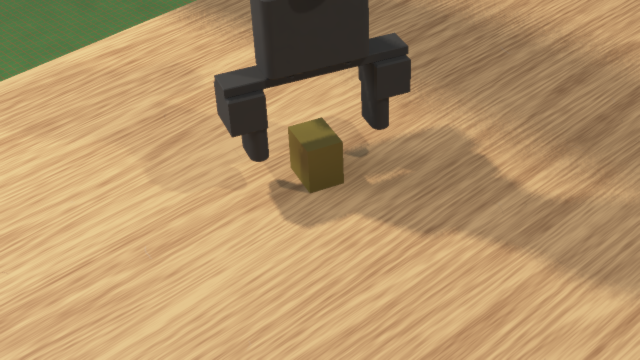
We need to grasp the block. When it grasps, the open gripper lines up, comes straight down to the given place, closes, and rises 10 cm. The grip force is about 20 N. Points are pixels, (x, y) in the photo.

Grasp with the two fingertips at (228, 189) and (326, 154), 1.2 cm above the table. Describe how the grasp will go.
A finger hits the block on the way in.
